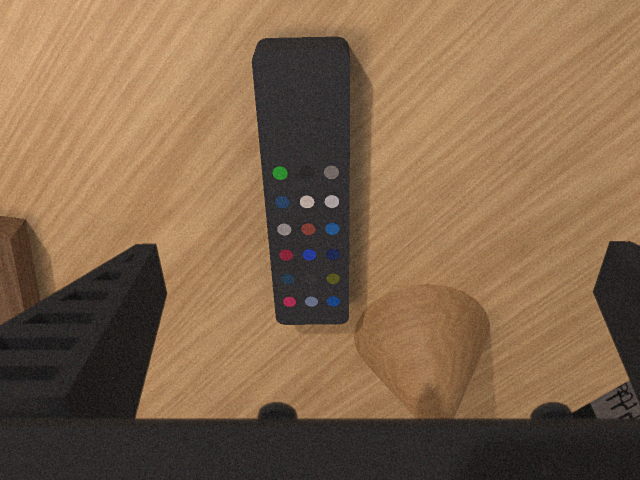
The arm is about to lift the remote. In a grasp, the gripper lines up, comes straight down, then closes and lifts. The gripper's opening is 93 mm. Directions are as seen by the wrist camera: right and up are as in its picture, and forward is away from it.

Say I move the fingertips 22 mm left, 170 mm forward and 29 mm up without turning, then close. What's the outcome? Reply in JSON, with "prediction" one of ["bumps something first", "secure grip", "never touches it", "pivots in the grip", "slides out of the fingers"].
{"prediction": "secure grip"}

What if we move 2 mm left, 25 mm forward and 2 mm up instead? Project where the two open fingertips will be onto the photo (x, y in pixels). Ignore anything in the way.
(180, 258) and (546, 256)

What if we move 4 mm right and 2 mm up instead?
(180, 261) and (619, 259)
